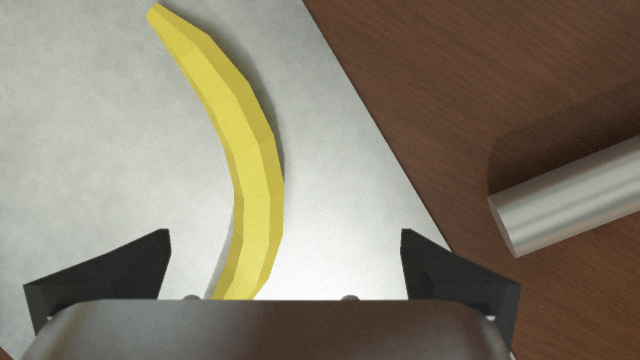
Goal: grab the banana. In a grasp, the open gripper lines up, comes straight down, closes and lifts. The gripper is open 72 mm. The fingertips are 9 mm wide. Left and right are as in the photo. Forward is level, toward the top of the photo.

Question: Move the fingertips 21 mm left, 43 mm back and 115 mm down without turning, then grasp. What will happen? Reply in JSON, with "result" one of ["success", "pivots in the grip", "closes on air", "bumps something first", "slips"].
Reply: {"result": "success"}

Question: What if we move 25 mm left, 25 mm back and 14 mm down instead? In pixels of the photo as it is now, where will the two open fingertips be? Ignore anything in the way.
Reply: (116, 283) and (320, 282)

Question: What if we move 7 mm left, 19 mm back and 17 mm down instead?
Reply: (167, 264) and (371, 264)

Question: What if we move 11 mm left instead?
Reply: (134, 240) and (364, 240)

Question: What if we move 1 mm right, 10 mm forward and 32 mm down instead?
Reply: (191, 172) and (391, 172)
